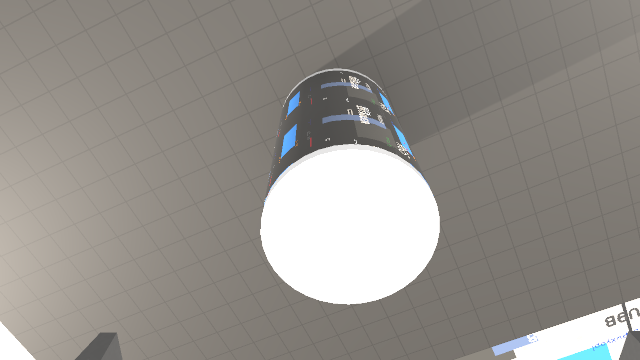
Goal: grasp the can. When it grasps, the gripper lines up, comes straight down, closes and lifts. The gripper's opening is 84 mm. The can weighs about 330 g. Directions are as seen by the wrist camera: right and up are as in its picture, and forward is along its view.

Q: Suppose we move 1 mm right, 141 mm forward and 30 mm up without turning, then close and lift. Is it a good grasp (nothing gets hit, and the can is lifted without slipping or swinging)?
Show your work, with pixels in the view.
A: Open fingertips: (246, 177) and (435, 177)
Their height above the table: 78 mm
Way in: clear.
The fingers overlap it by 44 mm from their tips.
Width at the pads: 65 mm
Once gripped, the pads press on it head-on.
Weight: about 330 g
Center of mass: (341, 166), 2 mm horizontally from the middle of where it's gripped
The pads can hold that.
Answer: Yes
